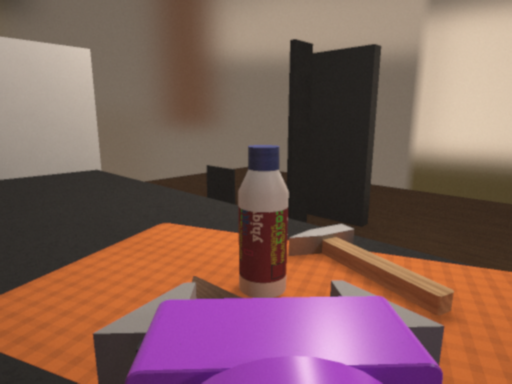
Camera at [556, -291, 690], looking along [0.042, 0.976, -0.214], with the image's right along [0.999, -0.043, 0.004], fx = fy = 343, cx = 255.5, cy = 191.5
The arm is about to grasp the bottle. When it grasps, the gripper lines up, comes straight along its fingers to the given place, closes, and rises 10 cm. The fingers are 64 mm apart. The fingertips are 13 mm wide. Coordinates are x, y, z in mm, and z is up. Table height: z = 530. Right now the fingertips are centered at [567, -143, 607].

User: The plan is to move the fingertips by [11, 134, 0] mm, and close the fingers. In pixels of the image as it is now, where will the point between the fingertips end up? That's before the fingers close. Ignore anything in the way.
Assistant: [266, 215]

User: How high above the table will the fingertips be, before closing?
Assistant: 77 mm

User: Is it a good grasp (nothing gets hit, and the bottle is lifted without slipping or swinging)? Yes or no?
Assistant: No

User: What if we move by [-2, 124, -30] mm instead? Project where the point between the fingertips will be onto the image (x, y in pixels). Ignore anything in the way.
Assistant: [251, 252]

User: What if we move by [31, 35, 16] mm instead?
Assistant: [314, 235]

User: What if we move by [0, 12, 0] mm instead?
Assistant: [262, 281]

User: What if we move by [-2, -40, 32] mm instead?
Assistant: [265, 267]
